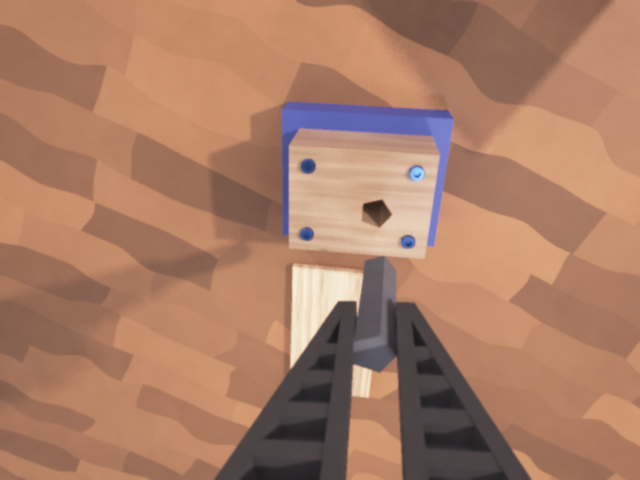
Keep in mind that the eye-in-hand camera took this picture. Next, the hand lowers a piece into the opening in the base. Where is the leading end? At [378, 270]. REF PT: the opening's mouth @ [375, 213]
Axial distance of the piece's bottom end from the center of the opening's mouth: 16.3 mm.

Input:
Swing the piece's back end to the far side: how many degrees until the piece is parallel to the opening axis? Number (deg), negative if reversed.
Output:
+3
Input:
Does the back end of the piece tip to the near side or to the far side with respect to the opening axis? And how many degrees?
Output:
near side, 3°
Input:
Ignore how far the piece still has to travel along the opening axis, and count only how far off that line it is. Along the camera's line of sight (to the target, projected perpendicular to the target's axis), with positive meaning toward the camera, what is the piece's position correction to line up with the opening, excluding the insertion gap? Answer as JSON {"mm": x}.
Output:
{"mm": 9}
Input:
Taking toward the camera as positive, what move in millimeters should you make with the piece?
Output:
9 mm
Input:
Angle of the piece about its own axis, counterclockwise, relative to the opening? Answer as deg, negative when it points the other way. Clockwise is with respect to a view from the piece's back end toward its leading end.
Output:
+4
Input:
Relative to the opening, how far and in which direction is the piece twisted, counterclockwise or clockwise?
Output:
It's twisted 4° counterclockwise.
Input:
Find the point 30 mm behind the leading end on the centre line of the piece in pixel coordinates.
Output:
[374, 335]
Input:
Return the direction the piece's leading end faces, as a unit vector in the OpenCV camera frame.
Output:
[0.14, -0.38, 0.91]
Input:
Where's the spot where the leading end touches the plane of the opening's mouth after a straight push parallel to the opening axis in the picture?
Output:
[378, 242]
